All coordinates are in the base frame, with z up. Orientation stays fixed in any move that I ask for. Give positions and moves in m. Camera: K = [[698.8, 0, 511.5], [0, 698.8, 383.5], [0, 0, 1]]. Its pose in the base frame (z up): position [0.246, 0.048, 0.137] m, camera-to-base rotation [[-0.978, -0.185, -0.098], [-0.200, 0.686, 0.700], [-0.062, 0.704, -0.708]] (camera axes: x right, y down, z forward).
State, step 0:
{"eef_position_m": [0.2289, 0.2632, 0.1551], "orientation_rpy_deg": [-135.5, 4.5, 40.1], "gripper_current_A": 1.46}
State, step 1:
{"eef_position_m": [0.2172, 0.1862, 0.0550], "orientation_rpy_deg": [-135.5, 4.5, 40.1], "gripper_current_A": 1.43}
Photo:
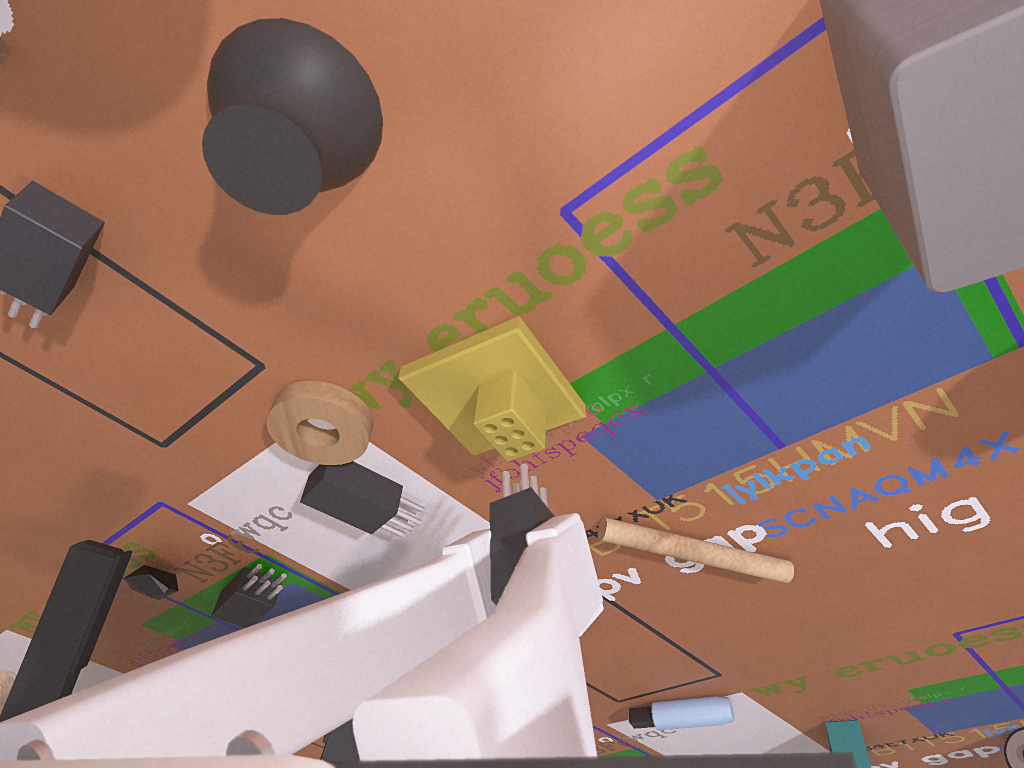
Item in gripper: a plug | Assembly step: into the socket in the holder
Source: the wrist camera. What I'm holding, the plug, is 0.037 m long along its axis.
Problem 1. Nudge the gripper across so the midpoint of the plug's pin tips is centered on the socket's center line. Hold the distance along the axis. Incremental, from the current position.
[0.0054, -0.0045, 0.0000]
